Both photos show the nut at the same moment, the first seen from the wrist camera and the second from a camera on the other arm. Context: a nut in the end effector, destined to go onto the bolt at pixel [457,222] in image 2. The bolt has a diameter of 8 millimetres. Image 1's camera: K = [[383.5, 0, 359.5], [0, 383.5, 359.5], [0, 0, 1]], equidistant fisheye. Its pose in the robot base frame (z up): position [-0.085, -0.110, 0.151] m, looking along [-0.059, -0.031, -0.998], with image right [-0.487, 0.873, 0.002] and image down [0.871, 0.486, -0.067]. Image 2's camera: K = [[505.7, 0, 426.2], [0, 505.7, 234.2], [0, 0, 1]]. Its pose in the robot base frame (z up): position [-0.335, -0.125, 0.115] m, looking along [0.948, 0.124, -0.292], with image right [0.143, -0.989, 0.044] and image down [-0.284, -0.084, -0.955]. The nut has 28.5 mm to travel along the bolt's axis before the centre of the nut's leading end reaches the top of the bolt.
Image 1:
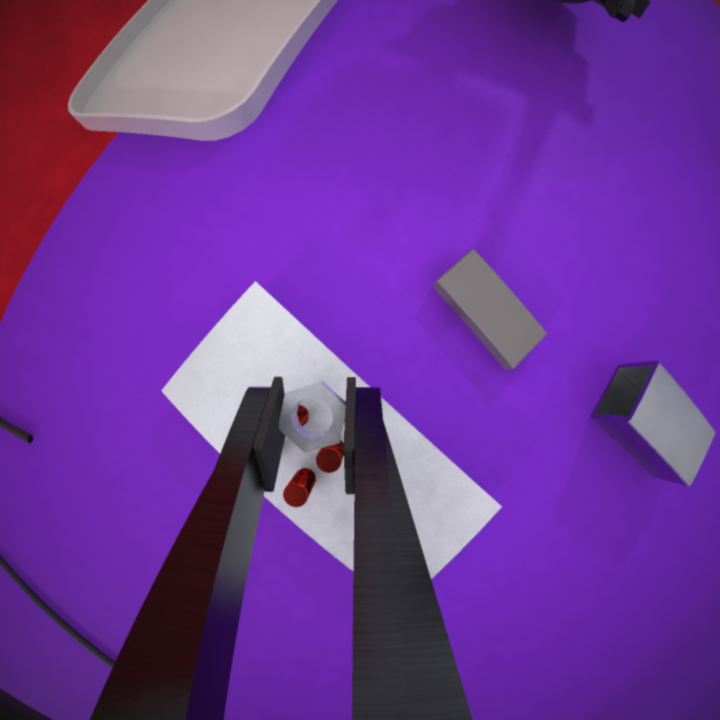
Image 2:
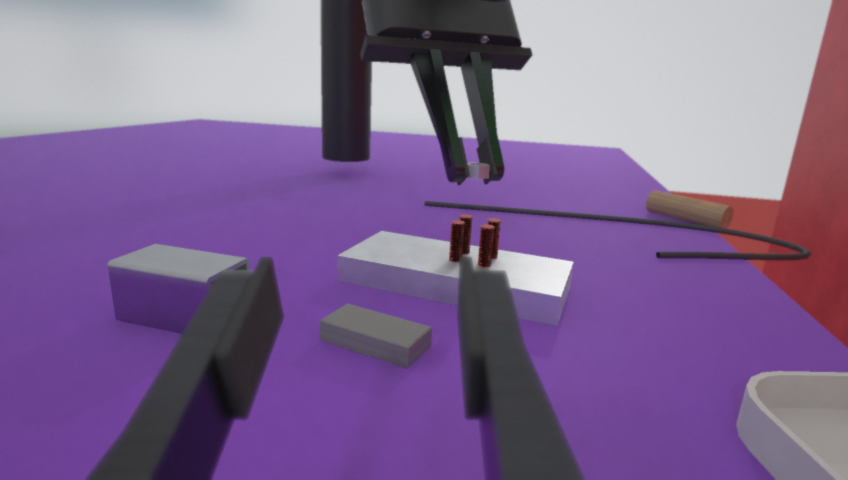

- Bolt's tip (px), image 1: (328, 460)
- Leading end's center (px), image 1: (315, 413)
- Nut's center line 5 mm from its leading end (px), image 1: (313, 416)
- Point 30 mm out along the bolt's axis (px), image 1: (317, 486)
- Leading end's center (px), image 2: (474, 177)
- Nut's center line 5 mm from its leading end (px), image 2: (475, 167)
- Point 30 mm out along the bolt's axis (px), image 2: (461, 169)
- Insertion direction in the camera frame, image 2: [-0.04, 0.96, 0.29]
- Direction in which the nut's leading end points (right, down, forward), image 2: [-0.03, 0.97, 0.25]
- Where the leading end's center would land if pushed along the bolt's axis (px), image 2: (471, 230)
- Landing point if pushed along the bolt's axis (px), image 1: (326, 406)
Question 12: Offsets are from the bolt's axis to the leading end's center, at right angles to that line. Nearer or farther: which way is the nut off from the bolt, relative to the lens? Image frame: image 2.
Nearer
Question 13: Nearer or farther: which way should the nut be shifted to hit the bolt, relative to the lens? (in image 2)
Farther
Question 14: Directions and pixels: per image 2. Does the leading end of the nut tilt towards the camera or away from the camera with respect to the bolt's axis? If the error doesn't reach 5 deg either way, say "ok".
ok
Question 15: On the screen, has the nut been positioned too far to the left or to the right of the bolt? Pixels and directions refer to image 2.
It has been positioned too far to the right.
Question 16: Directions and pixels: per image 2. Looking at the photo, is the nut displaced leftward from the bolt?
No
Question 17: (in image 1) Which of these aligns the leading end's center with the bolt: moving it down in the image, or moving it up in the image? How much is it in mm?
16.0 mm down
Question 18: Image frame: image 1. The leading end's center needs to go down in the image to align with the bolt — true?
Yes
